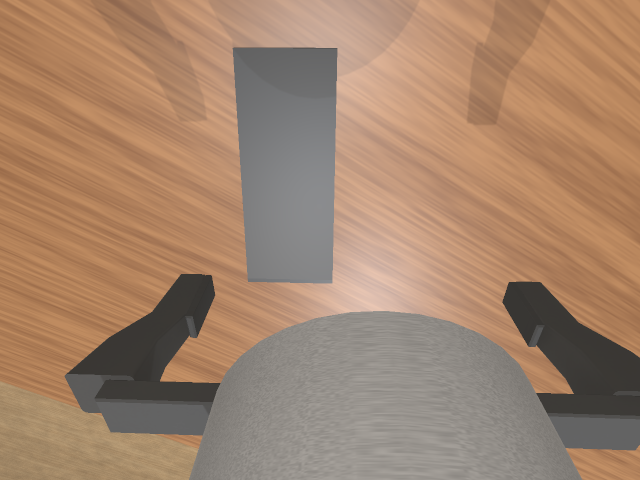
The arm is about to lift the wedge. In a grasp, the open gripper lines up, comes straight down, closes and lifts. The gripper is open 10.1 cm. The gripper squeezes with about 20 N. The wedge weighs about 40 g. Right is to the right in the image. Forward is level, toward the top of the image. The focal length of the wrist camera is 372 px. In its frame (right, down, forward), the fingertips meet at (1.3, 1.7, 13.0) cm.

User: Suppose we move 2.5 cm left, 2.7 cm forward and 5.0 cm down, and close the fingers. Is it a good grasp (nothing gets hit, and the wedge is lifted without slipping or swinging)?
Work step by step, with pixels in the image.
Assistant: Open fingertips: (179, 162) and (415, 166)
Their height above the table: 0.4 cm
Way in: clear.
The fingers overlap it by 0.8 cm from their tips.
Width at the pads: 3.8 cm
Once gripped, the pads press on it head-on.
Weight: about 40 g
Center of mass: (290, 199), 1.5 cm horizontally from the middle of where it's gripped
The pads can hold that.
Answer: Yes.

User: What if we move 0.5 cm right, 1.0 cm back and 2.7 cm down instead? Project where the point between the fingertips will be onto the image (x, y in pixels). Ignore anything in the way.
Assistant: (364, 267)

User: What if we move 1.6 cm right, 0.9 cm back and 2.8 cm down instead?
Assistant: (392, 263)

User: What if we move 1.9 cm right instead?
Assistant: (411, 289)

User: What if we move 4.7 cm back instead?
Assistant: (351, 378)

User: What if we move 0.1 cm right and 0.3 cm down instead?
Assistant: (360, 282)

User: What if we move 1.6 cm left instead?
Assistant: (311, 287)

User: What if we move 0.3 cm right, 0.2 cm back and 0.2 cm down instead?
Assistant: (366, 288)

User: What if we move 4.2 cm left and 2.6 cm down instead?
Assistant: (252, 247)
